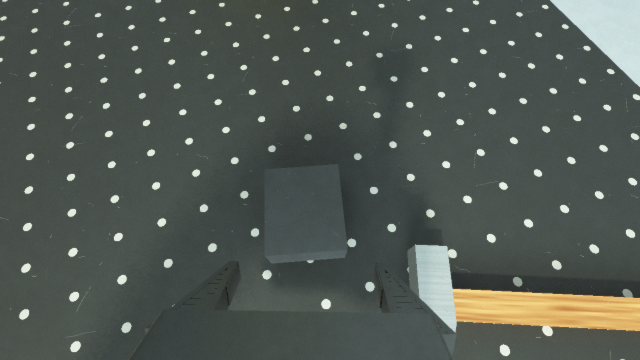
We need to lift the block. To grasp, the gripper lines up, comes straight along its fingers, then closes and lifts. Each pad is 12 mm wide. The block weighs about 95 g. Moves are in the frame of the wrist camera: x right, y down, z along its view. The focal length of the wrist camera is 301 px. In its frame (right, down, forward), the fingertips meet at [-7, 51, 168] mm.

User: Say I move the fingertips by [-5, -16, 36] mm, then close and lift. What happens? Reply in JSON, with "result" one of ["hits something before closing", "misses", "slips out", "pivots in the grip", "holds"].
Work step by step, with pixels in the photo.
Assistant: Open fingertips: [246, 229] and [357, 231]
Their height above the table: 30 mm
Way in: clear.
The fingers overlap it by 7 mm from their tips.
Width at the pads: 54 mm
Once gripped, the pads press on it about 5° from head-on.
Weight: about 95 g
Center of mass: [304, 213]
The pads can hold that.
Answer: {"result": "holds"}

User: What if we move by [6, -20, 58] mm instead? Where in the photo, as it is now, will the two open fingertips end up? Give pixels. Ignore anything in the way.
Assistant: [268, 220] and [368, 221]

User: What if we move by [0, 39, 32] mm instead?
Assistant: [252, 314] and [365, 316]

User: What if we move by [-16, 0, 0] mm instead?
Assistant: [211, 270] and [345, 272]

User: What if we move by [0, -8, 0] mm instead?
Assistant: [239, 256] and [374, 258]
